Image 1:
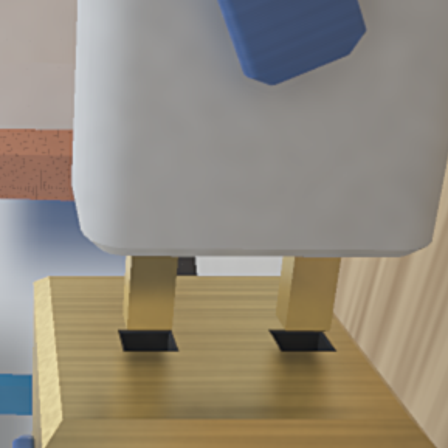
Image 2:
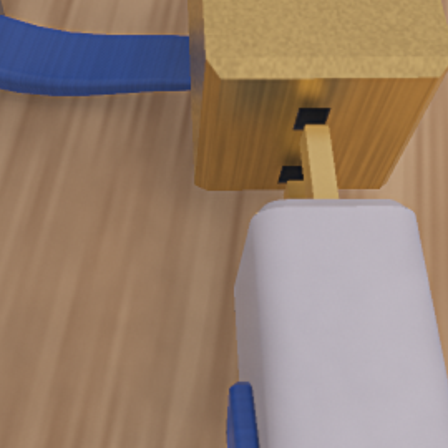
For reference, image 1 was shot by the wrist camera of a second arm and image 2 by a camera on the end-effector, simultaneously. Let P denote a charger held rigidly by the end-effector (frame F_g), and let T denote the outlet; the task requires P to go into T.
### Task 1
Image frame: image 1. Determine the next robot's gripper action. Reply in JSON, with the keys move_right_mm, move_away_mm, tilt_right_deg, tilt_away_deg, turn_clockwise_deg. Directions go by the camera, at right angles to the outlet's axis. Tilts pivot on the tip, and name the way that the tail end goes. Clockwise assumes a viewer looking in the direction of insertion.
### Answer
{"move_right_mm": 0.2, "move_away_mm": 0.1, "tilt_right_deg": 0, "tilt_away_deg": 0, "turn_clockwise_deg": 0}
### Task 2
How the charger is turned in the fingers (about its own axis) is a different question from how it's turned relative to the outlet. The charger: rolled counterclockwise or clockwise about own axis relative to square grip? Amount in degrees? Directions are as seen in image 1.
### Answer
0°
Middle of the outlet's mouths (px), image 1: (224, 340)
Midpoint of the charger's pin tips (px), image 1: (224, 324)
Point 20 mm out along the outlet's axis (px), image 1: (237, 211)
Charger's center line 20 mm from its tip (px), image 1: (238, 194)
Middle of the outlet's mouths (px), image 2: (302, 148)
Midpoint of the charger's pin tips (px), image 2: (303, 160)
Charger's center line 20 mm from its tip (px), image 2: (316, 266)
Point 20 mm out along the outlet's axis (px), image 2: (315, 252)
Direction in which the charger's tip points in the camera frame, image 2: [-0.01, -0.83, 0.56]
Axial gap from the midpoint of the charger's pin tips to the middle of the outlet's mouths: 2.5 mm
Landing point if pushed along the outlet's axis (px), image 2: (302, 147)
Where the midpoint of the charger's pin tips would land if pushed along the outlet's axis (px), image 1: (222, 340)
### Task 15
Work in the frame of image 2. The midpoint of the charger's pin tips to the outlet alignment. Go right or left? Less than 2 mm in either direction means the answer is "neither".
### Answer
neither
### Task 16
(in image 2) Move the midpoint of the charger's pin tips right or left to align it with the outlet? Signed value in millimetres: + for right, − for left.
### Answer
-0.1
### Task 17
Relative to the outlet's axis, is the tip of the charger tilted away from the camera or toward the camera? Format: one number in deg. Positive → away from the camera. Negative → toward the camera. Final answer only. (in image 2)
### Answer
0
